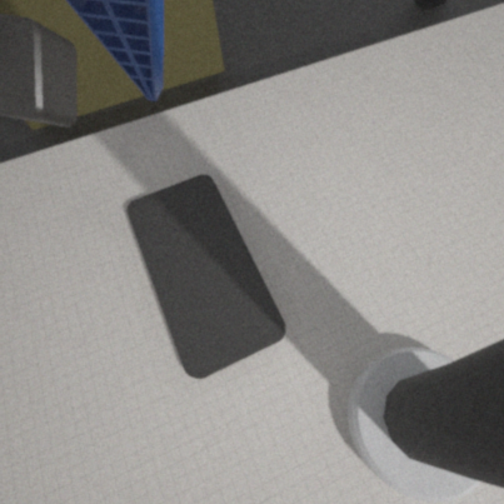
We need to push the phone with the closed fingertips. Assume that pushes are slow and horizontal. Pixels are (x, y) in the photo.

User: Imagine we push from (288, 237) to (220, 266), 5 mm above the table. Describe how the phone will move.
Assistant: It slides, and turns clockwise by about 15° (seen from above).
